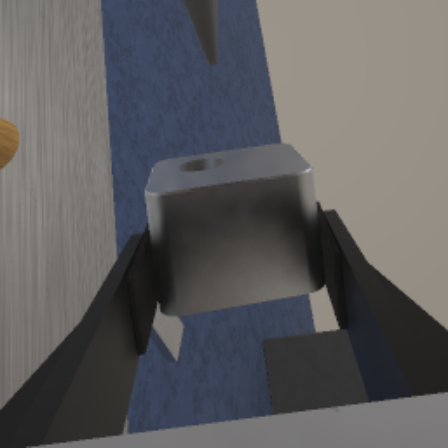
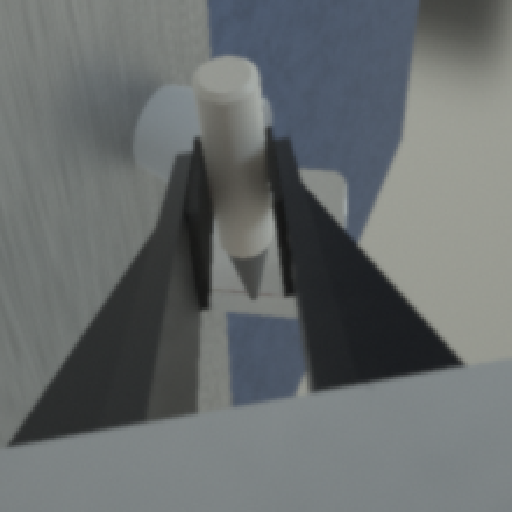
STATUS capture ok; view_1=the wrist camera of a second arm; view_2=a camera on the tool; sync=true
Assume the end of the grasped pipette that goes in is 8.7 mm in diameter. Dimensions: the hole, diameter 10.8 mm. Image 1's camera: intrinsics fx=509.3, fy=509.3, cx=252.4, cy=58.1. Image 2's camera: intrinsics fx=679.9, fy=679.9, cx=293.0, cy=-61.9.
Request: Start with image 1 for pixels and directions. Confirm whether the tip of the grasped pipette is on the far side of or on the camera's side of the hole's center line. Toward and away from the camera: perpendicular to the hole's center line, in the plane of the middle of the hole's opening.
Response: camera's side
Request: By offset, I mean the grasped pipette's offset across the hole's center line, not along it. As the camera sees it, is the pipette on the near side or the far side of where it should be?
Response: the near side
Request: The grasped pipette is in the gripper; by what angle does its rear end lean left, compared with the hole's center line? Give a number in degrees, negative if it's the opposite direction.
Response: 3.4
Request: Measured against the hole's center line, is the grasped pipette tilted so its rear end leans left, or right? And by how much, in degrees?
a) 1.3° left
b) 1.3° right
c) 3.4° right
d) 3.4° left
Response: d
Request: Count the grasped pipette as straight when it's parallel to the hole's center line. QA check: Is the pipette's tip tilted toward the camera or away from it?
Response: The tip is tilted 19.8° toward the camera.
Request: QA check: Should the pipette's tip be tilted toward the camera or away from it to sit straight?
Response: The tip should be tilted 19.8° away from the camera.
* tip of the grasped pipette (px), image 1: (213, 63)
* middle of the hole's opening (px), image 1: (201, 164)
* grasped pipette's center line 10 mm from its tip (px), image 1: (203, 14)
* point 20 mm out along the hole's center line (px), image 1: (190, 78)
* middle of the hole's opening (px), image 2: (251, 209)
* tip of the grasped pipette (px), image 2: (253, 295)
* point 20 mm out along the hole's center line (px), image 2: (245, 181)
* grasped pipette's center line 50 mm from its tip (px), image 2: (229, 108)
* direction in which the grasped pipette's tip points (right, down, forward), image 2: [0.04, 0.85, 0.52]
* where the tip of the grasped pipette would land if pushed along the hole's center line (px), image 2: (260, 318)
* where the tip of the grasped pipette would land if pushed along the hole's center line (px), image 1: (228, 190)
